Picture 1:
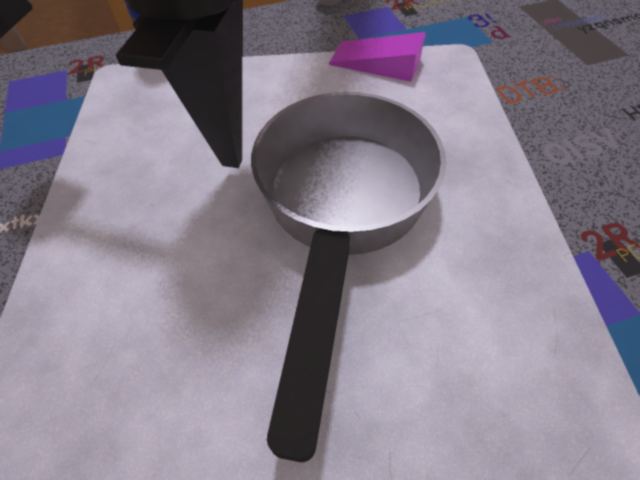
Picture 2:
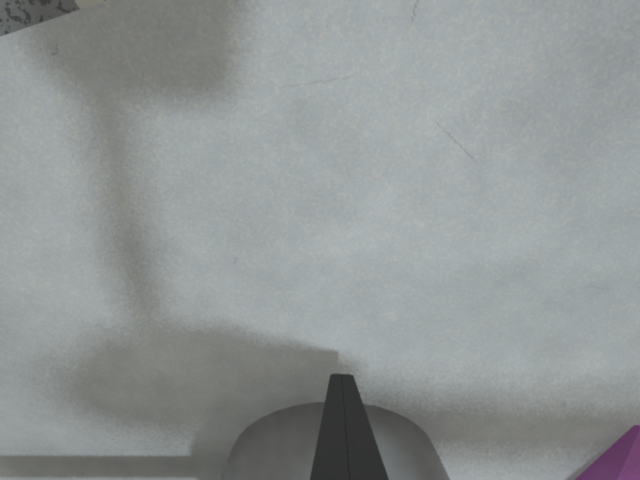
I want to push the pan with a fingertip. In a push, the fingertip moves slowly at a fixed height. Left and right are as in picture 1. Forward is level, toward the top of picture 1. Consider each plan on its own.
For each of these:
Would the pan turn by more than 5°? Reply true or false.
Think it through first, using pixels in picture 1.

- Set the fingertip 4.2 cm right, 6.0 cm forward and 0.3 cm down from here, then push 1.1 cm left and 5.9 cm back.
Center of mass: (344, 188)
Path: (292, 113) to (275, 165)
Looking along the push, its line passes 5.5 cm right of the center of mass.
Pushing on the right turns it counterclockwise.
Answer: true

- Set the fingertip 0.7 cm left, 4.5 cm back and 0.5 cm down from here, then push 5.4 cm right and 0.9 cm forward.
Center of mass: (344, 188)
Path: (216, 216) to (295, 205)
Looking along the push, its line passes 0.2 cm right of the center of mass.
That leaves almost no lever to turn it.
Answer: false

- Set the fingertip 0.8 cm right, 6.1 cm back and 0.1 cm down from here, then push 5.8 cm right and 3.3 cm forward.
Center of mass: (344, 188)
Path: (233, 231) to (321, 192)
Looking along the push, its line passes 0.8 cm left of the center of mass.
Pushing on the left turns it clockwise.
Answer: true

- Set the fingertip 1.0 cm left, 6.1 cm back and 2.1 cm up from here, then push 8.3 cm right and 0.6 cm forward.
Center of mass: (344, 188)
Path: (199, 211) to (332, 202)
Looking along the push, its line passes 2.7 cm right of the center of mass.
Pushing on the right turns it counterclockwise.
Answer: true

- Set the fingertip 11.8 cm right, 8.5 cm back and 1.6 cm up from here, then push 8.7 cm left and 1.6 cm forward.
Center of mass: (344, 188)
Path: (407, 245) to (265, 226)
Looking along the push, its line passes 5.1 cm left of the center of mass.
Pushing on the left turns it clockwise.
Answer: true

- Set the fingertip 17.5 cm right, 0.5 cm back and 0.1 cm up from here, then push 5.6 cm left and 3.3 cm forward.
Center of mass: (344, 188)
Path: (469, 163) to (388, 134)
Looking along the push, its line passes 6.6 cm right of the center of mass.
Pushing on the right turns it counterclockwise.
Answer: true

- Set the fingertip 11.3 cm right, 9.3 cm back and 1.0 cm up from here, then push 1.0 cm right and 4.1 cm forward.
Center of mass: (344, 188)
Path: (398, 262) to (407, 209)
Looking along the push, its line passes 4.5 cm right of the center of mass.
Pushing on the right turns it counterclockwise.
Answer: true

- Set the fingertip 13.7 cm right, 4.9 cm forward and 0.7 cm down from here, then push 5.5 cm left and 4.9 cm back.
Center of mass: (344, 188)
Path: (408, 124) to (343, 169)
Looking along the push, its line passes 2.0 cm right of the center of mass.
Pushing on the right turns it counterclockwise.
Answer: true
